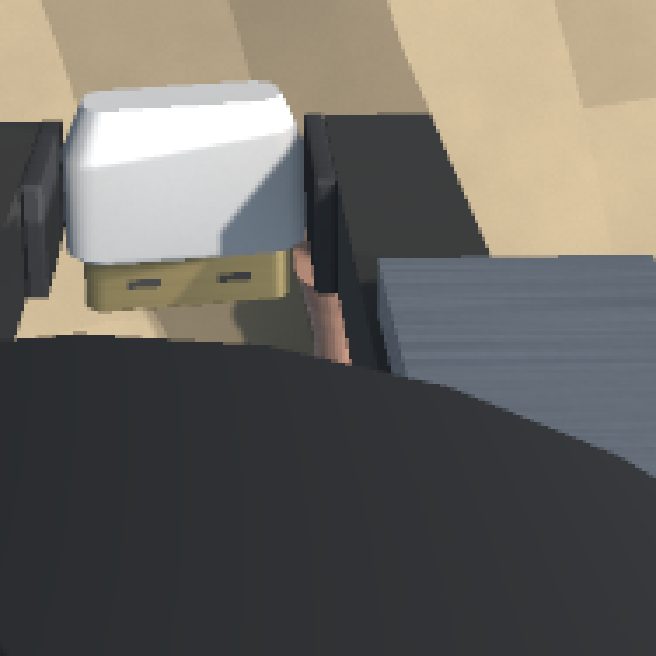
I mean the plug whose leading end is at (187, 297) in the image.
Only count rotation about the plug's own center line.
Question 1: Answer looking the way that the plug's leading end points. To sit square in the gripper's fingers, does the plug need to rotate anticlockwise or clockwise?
Clockwise
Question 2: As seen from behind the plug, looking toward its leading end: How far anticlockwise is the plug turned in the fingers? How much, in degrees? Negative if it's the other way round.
8
